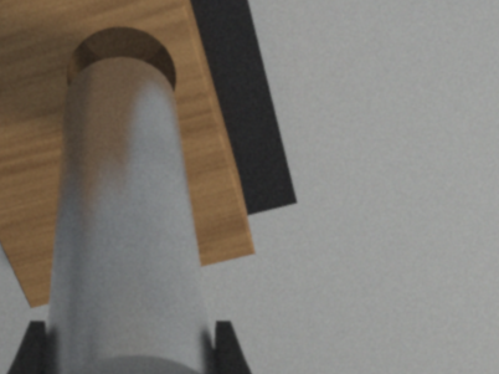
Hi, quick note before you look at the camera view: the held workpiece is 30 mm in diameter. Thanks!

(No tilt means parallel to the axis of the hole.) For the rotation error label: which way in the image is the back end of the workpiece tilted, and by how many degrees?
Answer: Right, 3°
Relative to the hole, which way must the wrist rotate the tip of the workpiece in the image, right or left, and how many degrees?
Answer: Right, 3 degrees
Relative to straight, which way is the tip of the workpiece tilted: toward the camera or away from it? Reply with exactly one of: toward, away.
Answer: toward
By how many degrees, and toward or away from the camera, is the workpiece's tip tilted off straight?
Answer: 5 degrees, toward the camera.
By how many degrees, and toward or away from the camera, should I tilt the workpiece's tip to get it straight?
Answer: 5 degrees, away from the camera.
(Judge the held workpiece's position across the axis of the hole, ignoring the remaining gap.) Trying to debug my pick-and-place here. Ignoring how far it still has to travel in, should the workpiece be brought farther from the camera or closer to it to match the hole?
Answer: Closer
